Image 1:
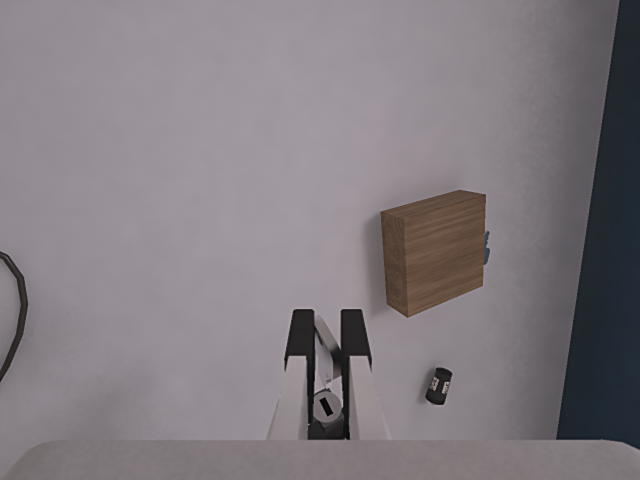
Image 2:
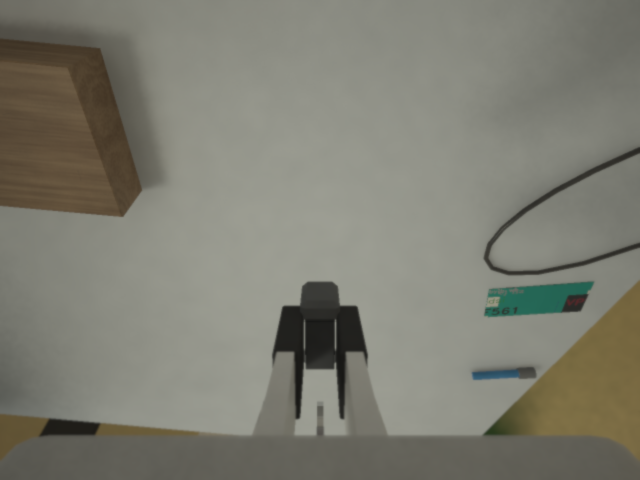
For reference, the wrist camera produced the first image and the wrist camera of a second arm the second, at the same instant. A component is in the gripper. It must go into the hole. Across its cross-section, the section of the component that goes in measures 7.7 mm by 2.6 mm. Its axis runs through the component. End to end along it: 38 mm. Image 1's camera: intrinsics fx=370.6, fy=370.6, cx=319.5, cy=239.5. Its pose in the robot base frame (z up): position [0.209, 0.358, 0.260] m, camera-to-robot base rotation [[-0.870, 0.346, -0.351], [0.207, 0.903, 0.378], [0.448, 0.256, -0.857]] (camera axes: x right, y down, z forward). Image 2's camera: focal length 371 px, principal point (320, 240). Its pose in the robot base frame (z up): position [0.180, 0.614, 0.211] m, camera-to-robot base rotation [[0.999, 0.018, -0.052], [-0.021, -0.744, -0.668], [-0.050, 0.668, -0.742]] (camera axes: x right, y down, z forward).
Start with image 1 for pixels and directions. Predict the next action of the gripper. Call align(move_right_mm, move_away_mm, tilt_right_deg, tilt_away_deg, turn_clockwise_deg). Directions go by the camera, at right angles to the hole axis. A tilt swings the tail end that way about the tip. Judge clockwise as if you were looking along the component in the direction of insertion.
align(0.1, -0.1, 0, 0, 0)
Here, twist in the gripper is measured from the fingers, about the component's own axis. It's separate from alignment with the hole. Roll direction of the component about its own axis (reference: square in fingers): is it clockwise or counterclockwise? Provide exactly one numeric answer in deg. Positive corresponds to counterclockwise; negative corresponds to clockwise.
27
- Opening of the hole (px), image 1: (326, 406)
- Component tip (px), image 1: (325, 383)
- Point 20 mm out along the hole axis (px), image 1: (326, 386)
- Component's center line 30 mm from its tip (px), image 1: (325, 343)
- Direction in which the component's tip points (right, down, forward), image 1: [0.02, 0.73, 0.69]
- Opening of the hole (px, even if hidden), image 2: (319, 356)
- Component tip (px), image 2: (320, 403)
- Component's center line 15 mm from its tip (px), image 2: (320, 433)
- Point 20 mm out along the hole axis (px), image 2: (319, 399)
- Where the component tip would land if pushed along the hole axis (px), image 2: (320, 355)
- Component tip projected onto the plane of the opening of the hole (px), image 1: (325, 406)
